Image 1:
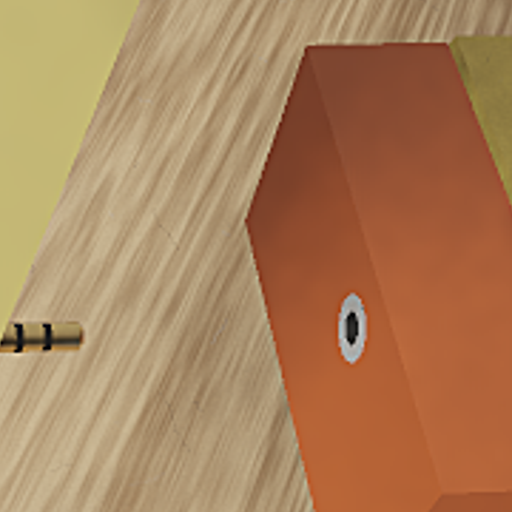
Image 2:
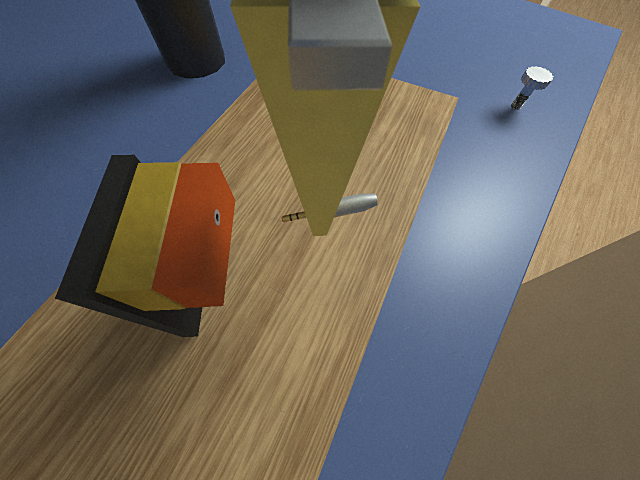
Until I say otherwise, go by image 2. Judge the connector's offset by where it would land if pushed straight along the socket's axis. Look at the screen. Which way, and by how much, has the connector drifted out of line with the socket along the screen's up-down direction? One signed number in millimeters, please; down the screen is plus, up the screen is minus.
+2 mm

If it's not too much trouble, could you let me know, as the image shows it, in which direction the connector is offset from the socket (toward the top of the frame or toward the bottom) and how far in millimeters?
Toward the bottom of the frame, 2 mm

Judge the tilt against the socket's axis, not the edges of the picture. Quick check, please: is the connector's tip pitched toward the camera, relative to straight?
No

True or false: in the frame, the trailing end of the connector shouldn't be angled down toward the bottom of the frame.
False

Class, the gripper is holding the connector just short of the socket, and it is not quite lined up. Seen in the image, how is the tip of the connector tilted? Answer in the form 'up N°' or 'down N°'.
down 10°

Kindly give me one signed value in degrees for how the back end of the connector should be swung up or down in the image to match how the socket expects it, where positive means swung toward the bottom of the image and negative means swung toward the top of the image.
+10°

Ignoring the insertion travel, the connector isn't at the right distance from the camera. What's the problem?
It's too far from the camera.

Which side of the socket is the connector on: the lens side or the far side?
the far side
